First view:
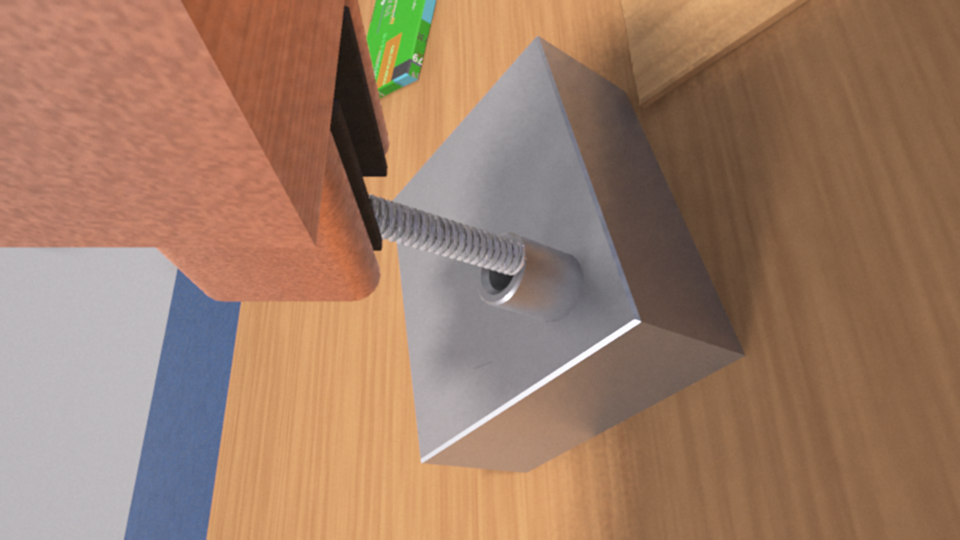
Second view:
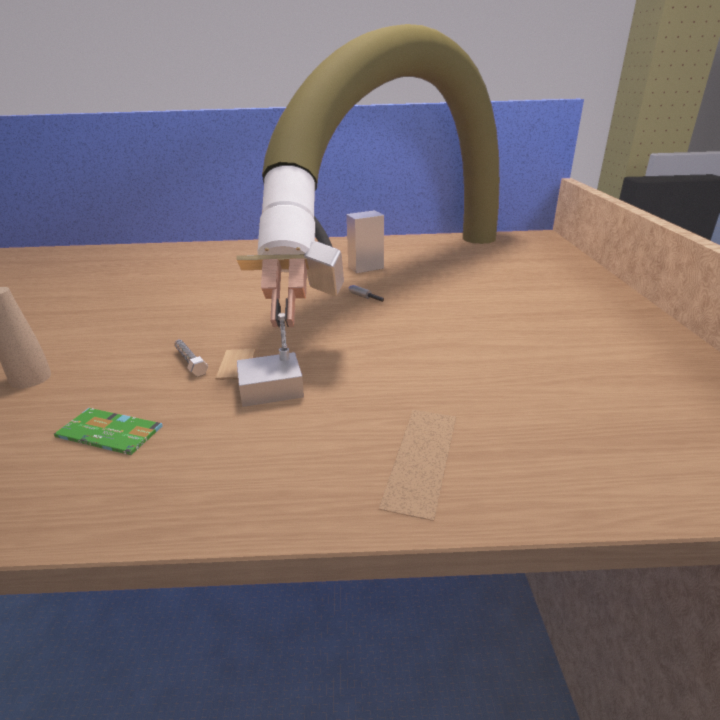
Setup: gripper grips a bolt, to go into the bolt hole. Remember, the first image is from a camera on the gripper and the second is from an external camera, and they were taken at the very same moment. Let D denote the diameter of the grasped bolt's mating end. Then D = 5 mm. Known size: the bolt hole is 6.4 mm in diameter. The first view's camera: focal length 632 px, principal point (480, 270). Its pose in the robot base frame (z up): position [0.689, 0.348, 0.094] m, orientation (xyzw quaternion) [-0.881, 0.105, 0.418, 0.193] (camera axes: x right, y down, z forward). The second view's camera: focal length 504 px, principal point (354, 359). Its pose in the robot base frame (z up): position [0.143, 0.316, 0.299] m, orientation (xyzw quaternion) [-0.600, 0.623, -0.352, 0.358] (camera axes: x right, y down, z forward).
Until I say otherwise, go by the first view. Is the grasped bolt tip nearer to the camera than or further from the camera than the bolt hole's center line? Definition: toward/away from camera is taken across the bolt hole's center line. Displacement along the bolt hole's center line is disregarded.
Nearer
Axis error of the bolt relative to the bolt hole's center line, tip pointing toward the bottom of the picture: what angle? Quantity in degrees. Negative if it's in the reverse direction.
-2
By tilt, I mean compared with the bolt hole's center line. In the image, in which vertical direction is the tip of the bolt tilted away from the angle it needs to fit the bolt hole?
Up
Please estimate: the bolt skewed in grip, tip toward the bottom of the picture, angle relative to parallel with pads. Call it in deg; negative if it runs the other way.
-2
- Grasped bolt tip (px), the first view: (515, 258)
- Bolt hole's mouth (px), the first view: (498, 267)
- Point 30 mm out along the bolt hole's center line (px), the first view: (305, 203)
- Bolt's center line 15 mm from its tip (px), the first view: (426, 231)
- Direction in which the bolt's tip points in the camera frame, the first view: [0.79, 0.22, 0.58]
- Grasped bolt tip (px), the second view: (284, 347)
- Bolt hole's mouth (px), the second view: (283, 349)
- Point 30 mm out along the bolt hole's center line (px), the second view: (281, 324)
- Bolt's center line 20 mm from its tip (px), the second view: (283, 331)
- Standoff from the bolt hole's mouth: 0 mm
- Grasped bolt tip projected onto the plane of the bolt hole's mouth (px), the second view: (284, 347)
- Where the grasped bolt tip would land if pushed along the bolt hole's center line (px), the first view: (516, 259)
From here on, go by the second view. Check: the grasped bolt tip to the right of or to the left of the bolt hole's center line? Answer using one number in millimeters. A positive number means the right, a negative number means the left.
1
